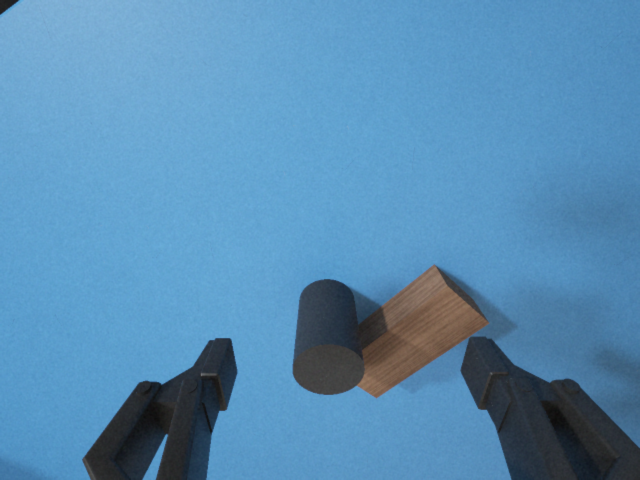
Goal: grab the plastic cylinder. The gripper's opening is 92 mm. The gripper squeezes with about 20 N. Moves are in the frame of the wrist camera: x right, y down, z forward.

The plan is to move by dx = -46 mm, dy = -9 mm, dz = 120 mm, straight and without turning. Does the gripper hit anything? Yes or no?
Yes

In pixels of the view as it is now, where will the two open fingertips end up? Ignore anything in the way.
[218, 287] and [335, 286]

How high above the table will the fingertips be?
1 mm

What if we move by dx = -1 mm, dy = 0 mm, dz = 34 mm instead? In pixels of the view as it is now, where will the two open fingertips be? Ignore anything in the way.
[250, 331] and [431, 330]

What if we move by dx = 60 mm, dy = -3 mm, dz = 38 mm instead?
[368, 322] and [544, 320]

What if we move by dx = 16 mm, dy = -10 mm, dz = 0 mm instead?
[274, 330] and [504, 329]

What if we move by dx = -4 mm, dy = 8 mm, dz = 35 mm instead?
[245, 345] and [424, 344]
